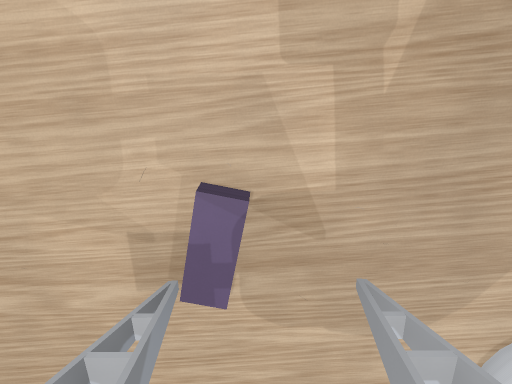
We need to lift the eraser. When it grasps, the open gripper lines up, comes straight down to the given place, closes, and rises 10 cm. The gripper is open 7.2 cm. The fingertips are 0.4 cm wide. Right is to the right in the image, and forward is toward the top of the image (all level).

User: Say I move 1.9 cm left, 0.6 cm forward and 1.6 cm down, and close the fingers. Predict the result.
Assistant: It's held firmly, and lifts cleanly.
